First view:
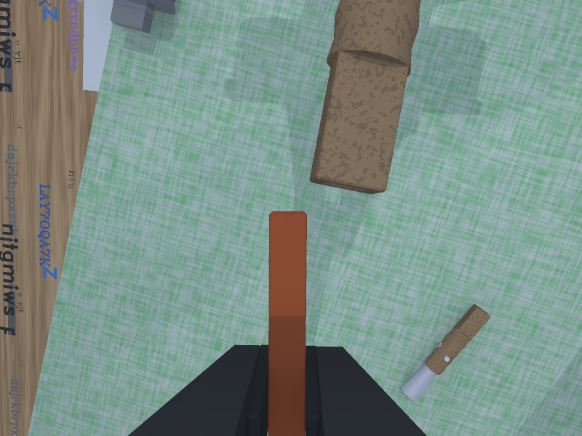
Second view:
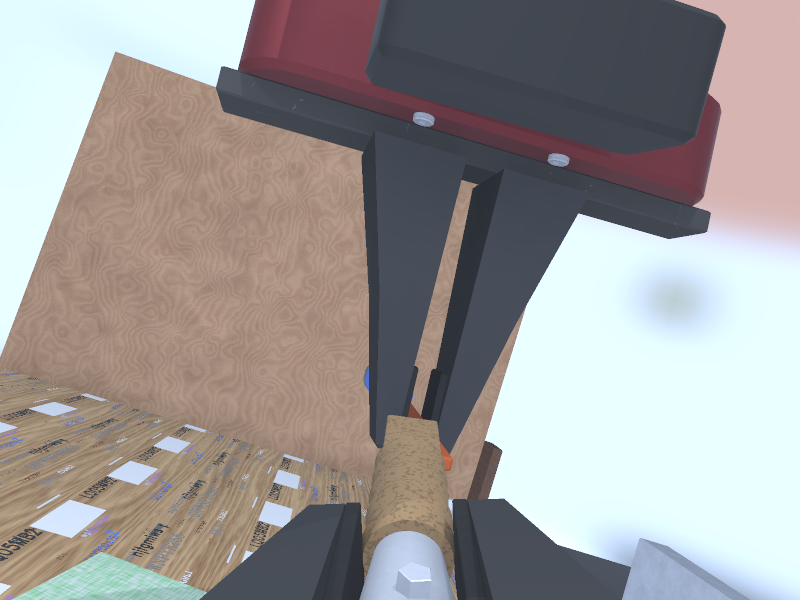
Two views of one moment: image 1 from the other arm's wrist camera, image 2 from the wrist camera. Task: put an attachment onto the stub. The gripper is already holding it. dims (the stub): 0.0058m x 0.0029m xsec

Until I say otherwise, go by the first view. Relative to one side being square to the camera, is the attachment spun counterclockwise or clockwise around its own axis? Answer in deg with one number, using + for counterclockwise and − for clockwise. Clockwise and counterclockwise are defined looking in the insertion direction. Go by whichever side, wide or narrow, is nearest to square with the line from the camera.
12
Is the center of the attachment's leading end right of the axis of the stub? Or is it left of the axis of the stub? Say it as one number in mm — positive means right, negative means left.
8
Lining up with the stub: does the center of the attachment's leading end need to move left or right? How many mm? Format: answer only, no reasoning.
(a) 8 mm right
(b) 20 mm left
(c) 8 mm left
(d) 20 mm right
c
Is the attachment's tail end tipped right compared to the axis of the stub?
yes
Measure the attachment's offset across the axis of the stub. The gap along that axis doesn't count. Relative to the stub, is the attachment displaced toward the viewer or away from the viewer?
Toward the viewer
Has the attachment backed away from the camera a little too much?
No
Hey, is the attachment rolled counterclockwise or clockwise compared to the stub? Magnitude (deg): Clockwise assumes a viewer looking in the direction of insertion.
7 degrees counterclockwise
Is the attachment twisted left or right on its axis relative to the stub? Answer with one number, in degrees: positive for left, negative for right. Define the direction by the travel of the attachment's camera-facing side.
-7
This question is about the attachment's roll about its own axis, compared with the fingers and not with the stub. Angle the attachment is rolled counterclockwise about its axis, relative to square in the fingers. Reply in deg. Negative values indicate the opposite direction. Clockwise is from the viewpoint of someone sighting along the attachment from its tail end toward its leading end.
-10
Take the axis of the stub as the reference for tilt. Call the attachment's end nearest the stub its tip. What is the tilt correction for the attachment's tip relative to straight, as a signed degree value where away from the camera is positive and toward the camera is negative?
+5°
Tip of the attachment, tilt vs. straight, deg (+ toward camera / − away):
5°
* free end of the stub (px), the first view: [288, 211]
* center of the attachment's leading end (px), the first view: [345, 187]
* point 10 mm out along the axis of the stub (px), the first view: [288, 146]
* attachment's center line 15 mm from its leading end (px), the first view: [365, 82]
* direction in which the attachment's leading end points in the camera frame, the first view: [-0.18, 0.98, -0.01]
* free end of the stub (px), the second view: [439, 463]
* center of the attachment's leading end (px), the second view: [410, 434]
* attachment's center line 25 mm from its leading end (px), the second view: [409, 487]
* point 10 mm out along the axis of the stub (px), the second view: [451, 481]
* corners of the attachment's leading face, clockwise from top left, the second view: [387, 413], [437, 420], [432, 454], [383, 448]
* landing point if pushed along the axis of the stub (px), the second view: [407, 428]
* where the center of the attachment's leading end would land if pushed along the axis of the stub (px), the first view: [345, 213]
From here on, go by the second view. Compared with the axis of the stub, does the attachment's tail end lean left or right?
left
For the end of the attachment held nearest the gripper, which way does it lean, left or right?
left
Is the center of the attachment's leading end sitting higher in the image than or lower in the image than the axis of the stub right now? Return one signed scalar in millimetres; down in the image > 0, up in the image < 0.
-7
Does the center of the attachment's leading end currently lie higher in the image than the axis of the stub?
yes
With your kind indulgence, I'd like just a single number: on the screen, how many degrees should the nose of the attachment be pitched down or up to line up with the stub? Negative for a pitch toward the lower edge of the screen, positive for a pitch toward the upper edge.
-2°
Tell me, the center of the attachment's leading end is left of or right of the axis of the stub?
left
